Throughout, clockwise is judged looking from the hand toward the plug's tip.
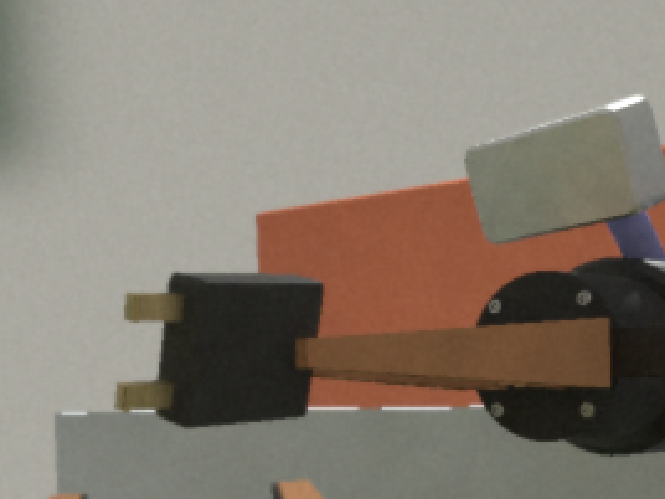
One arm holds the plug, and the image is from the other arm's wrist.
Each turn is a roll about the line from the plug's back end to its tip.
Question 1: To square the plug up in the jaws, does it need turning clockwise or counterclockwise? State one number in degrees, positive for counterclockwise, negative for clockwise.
-15.1
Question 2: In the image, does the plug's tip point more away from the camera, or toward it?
toward
